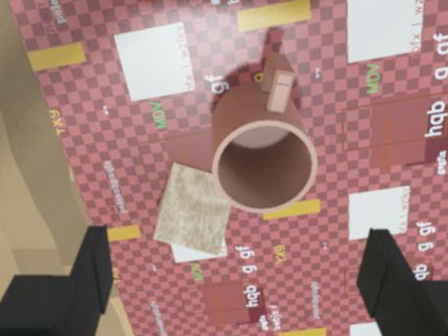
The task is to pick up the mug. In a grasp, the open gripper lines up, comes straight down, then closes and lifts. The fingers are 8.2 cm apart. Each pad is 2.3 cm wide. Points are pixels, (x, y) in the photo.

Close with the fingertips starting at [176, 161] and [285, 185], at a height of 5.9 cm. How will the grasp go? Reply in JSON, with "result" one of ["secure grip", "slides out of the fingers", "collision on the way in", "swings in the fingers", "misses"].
{"result": "collision on the way in"}
